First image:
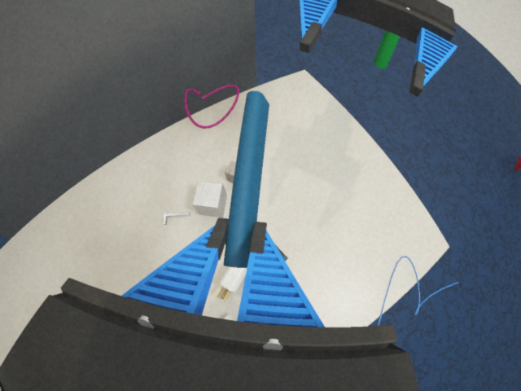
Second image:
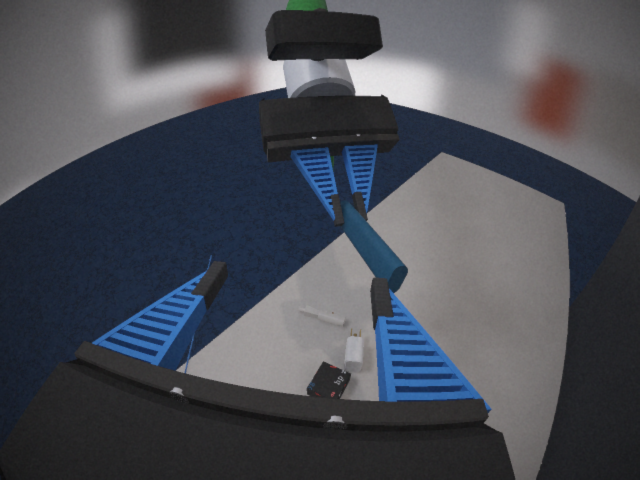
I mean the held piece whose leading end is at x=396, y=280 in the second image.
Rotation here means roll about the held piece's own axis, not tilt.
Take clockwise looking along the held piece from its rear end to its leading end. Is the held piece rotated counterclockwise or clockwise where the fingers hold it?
Counterclockwise
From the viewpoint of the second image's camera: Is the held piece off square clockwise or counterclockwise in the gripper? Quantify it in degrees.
21° clockwise
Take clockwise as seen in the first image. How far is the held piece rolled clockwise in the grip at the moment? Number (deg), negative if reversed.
-21
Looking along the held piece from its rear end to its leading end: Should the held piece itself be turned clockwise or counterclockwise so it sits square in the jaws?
Clockwise
